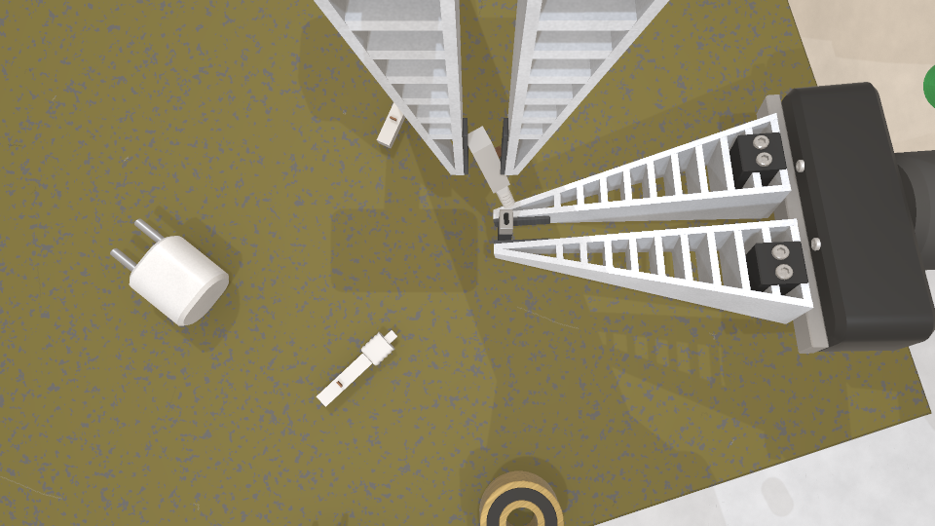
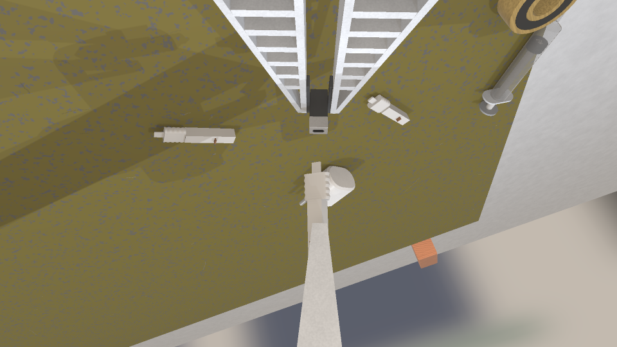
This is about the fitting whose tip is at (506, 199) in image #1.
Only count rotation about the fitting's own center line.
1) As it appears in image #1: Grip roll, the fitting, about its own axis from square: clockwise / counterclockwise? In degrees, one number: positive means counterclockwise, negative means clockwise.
25
